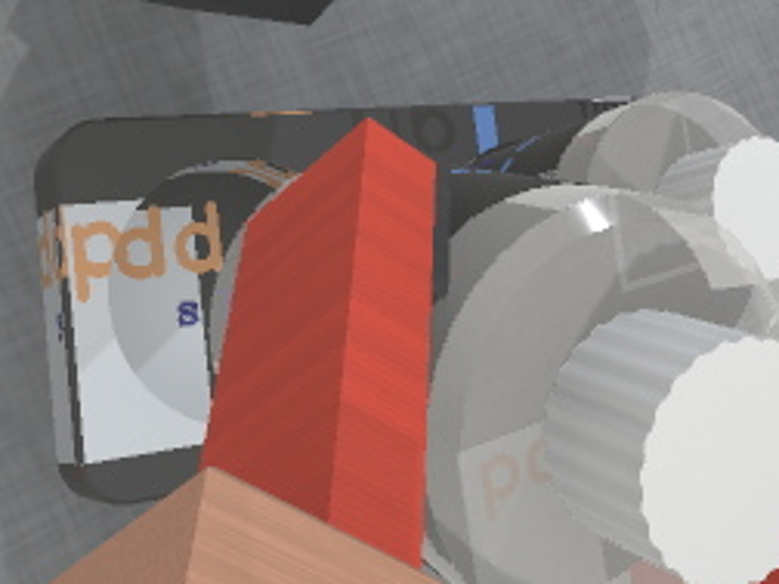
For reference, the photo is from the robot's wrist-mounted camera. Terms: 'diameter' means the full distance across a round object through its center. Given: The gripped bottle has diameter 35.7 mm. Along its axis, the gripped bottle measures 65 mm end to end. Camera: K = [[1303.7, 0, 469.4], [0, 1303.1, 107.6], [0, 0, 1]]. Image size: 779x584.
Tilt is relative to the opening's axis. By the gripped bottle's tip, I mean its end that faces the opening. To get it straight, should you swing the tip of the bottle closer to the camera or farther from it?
closer
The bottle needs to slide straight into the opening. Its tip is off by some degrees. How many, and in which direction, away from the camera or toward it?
2 degrees, away from the camera.
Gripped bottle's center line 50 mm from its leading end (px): (618, 414)
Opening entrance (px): (243, 289)
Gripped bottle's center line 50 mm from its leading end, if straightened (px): (611, 264)
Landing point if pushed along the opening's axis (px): (243, 332)
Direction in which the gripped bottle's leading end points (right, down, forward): [-0.49, -0.03, 0.87]
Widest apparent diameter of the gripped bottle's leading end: 284 px
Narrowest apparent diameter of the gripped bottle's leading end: 249 px
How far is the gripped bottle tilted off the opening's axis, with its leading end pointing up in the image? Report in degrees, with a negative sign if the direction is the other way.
14
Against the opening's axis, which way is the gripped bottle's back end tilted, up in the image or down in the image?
Down
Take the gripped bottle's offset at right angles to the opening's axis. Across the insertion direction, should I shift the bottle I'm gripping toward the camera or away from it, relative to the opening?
I should shift it away from the camera.
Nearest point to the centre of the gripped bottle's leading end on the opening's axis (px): (355, 259)
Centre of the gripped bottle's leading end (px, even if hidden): (356, 311)
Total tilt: 14°
